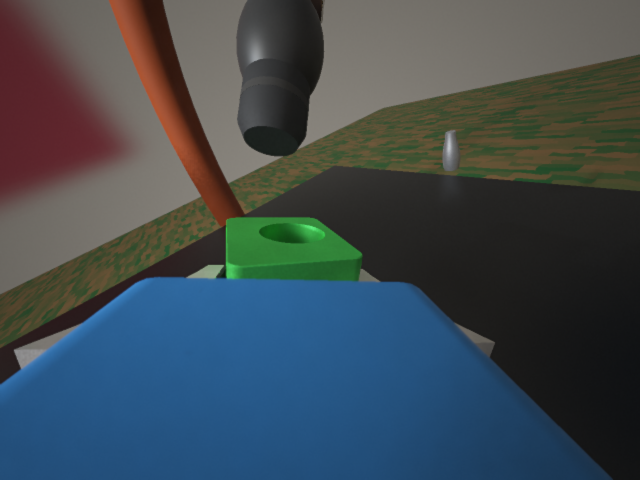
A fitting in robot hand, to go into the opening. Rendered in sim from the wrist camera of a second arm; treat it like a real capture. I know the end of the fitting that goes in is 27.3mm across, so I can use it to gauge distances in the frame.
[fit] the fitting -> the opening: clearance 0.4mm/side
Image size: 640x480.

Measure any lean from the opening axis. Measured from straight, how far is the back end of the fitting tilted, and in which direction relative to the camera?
27°, away from the camera

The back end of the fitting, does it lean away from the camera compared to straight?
Yes

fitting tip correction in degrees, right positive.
4

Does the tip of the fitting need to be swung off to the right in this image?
Yes.

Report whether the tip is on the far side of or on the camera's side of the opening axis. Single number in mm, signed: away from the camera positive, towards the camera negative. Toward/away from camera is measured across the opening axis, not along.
6

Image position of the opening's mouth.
[292, 232]

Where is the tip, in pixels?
[271, 142]

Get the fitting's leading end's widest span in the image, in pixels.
56

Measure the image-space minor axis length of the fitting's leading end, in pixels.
28

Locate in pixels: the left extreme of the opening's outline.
[259, 230]

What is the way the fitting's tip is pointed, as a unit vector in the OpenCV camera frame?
[-0.07, 0.99, -0.14]

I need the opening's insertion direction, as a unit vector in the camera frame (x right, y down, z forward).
[-0.09, 0.94, 0.33]

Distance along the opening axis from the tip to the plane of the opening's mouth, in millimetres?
35 mm

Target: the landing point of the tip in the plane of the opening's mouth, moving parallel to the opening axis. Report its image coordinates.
[269, 227]
